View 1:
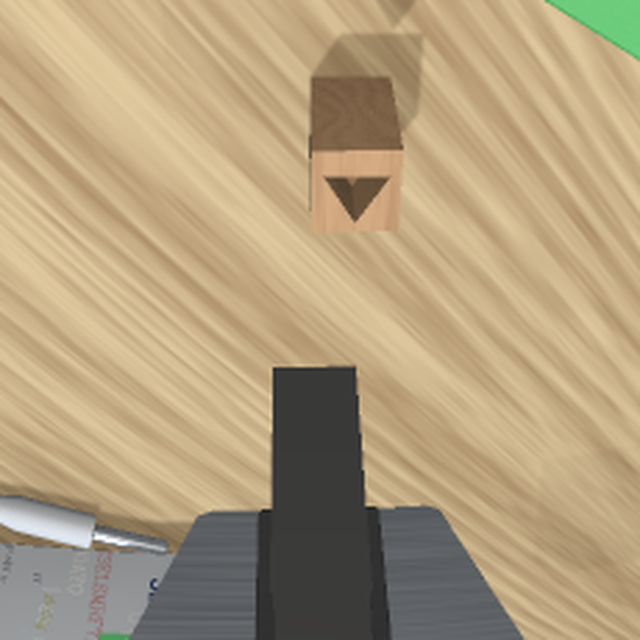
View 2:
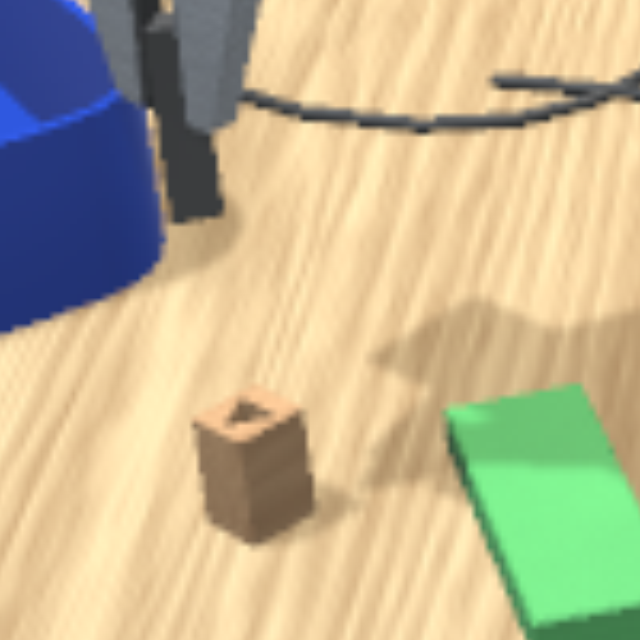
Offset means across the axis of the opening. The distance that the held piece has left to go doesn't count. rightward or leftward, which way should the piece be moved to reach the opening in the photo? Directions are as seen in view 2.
rightward

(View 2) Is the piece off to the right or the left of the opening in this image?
The left

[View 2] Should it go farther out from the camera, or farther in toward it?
Farther in toward the camera, 5.3 mm.

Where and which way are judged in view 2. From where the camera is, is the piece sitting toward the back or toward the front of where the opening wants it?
back

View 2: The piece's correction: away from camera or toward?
Toward the camera.
